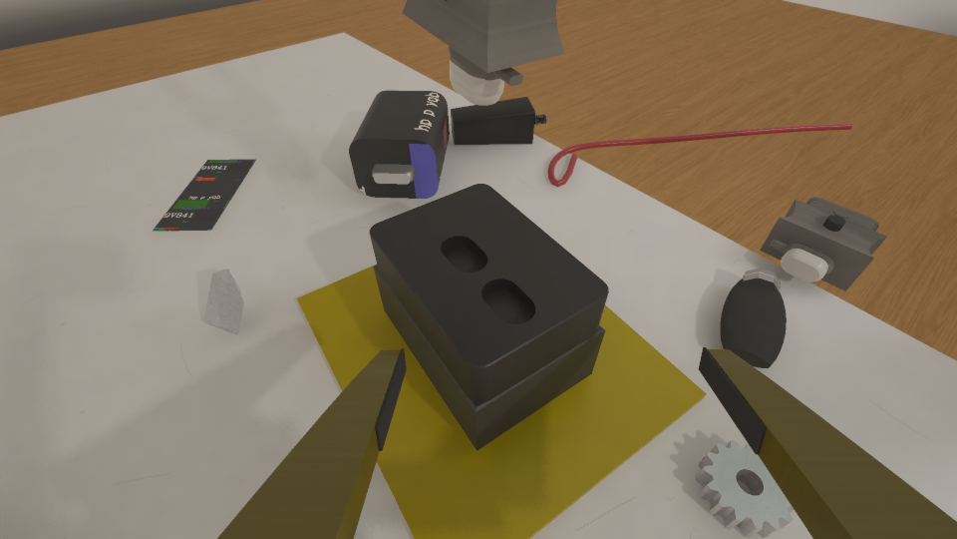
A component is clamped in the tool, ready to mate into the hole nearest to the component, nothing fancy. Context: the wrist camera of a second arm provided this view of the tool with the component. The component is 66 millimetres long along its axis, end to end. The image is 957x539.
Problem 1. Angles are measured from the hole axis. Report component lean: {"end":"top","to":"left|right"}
{"end":"top","to":"right"}
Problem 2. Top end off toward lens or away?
toward
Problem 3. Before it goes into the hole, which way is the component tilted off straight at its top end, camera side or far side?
Camera side
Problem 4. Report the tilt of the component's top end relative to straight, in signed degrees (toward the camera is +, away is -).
+3°
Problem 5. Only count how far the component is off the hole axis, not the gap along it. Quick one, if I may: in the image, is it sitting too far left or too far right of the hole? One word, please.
right
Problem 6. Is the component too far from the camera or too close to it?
Too far from the camera, by 9 mm.
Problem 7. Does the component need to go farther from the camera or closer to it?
Closer to the camera, by 9 mm.
